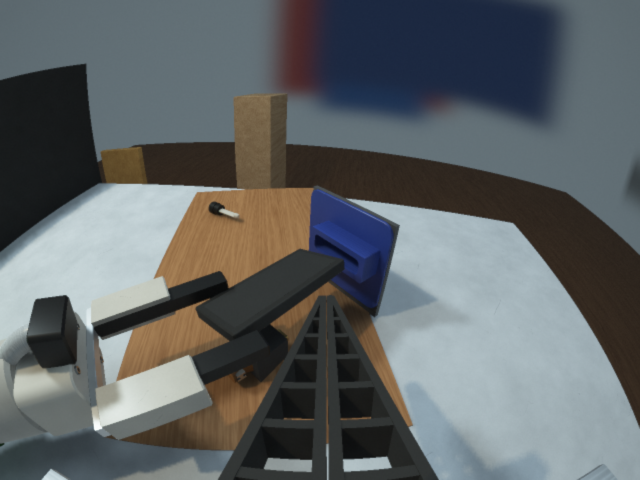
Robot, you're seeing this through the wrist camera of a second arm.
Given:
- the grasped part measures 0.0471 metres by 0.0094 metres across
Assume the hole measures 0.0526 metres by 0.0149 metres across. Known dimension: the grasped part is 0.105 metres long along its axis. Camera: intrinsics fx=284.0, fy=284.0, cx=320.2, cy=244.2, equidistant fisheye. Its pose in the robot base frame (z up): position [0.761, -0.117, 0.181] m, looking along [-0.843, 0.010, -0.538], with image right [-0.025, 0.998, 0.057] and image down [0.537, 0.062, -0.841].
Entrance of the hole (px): [335, 253]
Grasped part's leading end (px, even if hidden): [321, 258]
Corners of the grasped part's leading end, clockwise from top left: [300, 249], [343, 259], [344, 268], [301, 256]
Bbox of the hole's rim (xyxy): [314, 235, 358, 273]
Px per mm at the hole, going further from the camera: 0.7
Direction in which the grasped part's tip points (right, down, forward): [0.63, -0.37, 0.69]
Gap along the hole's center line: 13.0 mm
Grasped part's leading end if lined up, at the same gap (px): [323, 259]
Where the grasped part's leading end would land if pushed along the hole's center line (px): [333, 252]
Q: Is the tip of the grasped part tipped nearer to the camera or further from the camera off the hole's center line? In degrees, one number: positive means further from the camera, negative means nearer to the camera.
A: 8
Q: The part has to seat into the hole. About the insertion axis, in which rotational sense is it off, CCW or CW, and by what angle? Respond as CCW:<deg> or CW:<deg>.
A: CCW:14
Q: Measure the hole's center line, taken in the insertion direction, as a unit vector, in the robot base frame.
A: [-0.68, 0.73, 0.00]
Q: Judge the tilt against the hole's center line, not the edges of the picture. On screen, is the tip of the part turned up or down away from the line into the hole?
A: up
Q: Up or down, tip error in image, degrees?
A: Up 6°
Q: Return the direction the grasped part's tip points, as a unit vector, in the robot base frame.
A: [-0.79, 0.61, -0.03]
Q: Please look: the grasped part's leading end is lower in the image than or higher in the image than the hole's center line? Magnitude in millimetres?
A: Higher, 1.4 mm
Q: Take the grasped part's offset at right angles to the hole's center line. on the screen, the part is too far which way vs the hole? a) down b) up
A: b
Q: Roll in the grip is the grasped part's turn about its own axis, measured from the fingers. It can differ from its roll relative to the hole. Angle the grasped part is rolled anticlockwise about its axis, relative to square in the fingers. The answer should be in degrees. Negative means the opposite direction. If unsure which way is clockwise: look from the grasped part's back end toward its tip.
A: 14
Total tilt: 10 deg
